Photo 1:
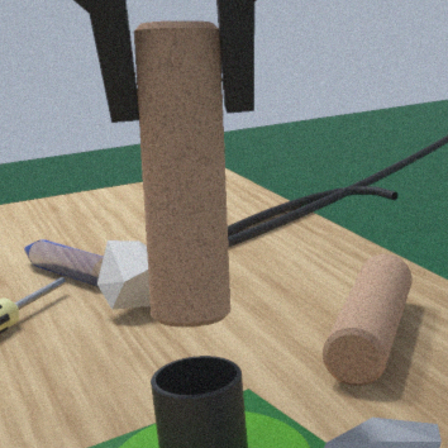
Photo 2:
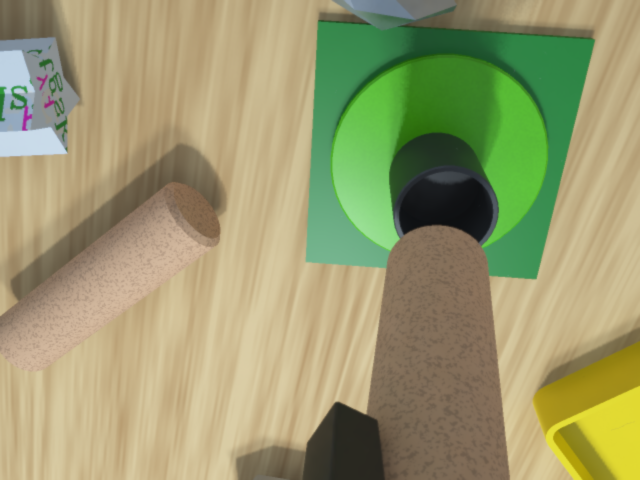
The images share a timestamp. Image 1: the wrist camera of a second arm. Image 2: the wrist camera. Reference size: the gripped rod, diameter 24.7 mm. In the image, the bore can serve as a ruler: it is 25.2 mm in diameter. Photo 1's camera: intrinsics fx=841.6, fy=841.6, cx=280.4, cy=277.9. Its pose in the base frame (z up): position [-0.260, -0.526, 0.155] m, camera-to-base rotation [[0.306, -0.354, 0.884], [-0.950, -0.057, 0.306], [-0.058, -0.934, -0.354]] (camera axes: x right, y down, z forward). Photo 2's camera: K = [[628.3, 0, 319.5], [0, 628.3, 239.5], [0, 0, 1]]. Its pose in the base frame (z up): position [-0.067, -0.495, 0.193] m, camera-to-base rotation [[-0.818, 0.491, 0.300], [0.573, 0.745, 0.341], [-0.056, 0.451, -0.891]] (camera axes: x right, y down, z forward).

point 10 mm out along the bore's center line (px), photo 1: (193, 346)
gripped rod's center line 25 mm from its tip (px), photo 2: (435, 327)
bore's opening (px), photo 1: (196, 375)
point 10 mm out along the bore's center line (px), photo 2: (450, 231)
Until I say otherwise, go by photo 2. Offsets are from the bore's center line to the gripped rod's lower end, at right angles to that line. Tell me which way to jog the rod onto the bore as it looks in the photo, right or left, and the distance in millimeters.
Right, 5 millimeters
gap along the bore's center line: 16 mm
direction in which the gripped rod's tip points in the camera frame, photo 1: [0.02, 0.98, 0.22]
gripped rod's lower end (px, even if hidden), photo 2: (436, 263)
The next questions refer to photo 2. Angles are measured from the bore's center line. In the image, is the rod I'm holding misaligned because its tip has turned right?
Yes
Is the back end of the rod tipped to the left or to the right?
left
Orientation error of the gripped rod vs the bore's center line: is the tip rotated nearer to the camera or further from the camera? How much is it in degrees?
3.1° nearer
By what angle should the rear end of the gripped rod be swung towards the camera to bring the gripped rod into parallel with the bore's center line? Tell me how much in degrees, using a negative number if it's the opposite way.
3.1
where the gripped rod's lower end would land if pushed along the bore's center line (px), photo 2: (430, 234)
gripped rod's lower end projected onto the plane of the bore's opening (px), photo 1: (196, 365)
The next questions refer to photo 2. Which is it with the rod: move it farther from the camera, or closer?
Move it closer to the camera, 5 mm.
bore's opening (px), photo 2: (445, 215)
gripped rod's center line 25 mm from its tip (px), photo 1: (187, 238)
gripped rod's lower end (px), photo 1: (191, 318)
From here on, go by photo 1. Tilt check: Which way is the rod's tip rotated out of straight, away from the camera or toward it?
The tip is rotated 7.7° toward the camera.
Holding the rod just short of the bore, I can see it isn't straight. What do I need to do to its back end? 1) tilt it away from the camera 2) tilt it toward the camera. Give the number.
2
